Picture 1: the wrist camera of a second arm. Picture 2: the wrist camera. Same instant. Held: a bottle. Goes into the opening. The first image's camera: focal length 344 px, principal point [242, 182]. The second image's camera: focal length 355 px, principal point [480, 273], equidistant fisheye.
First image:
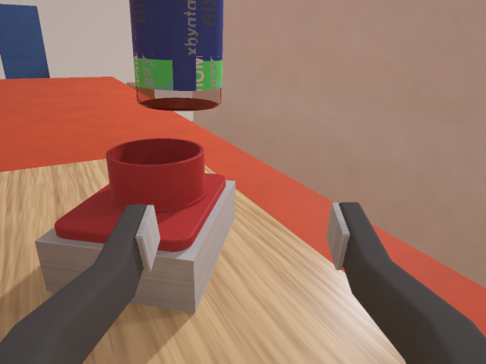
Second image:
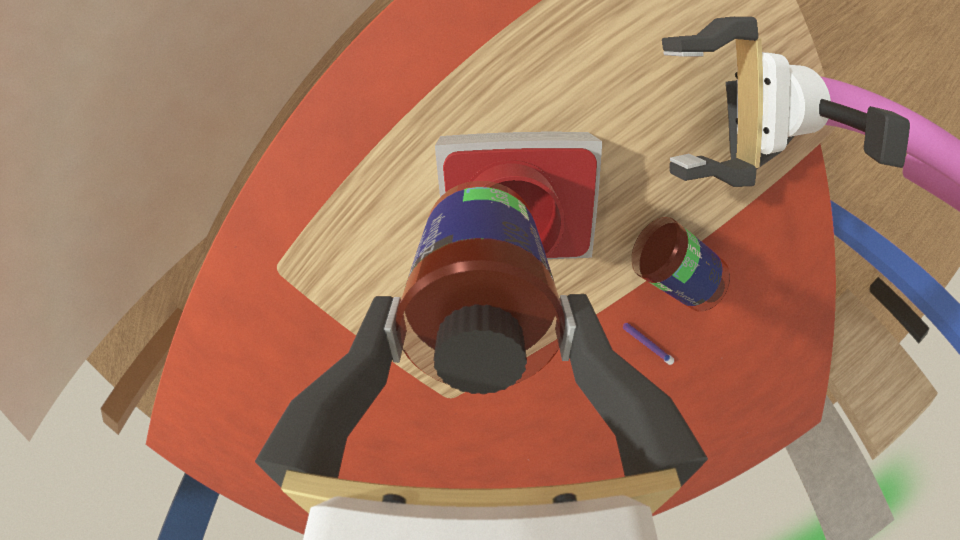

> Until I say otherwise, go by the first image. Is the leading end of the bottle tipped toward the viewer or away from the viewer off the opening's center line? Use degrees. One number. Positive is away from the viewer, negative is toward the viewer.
0

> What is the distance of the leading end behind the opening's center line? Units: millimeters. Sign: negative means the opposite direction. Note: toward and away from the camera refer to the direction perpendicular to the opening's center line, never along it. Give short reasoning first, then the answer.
The first image: leading end at [180, 103], opening at [156, 150]
The second image: leading end at [480, 231], opening at [513, 225]
Let g be the gap along the axis, d the offset away from the first image's camera, and s the offset to the right in the first image
s ≈ 17.6 mm
In the first image it looks 31.0 mm out along the axis: 0.96 g + 0.29 d - 0.01 s = 31.0
In the second image it looks -17.7 mm across the axis (right is positive): -0.98 d - 0.22 s = -17.7
Solving: g = 28.2 mm, d = 14.1 mm
Answer: 14.1
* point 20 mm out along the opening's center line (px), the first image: [154, 120]
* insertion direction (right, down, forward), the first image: [-0.02, 0.93, 0.38]
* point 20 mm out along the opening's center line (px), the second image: [516, 240]
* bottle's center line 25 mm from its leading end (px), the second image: [480, 253]
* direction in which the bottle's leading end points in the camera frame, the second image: [0.00, -0.52, 0.85]
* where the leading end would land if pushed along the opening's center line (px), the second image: [480, 210]
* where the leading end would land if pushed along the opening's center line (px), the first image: [182, 143]

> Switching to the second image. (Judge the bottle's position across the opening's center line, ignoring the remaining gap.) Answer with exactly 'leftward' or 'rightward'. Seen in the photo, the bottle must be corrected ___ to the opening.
rightward
